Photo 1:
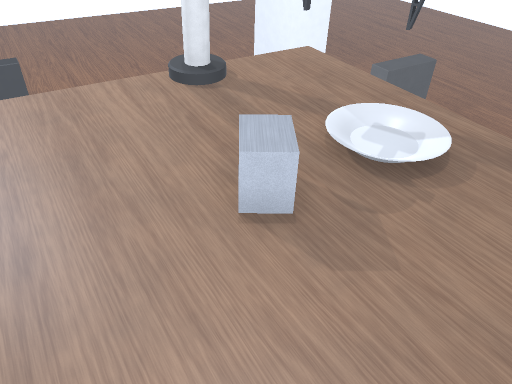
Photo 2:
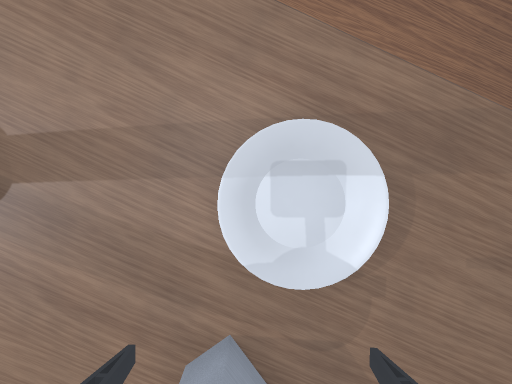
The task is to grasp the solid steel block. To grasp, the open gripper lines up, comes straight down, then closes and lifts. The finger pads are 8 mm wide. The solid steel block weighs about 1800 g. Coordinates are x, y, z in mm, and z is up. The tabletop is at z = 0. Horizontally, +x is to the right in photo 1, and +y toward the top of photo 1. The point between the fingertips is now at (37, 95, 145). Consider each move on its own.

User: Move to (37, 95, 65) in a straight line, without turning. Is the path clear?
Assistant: Yes

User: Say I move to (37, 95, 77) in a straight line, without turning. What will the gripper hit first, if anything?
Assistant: Nothing

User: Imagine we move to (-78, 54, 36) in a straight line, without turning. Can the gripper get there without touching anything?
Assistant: No.
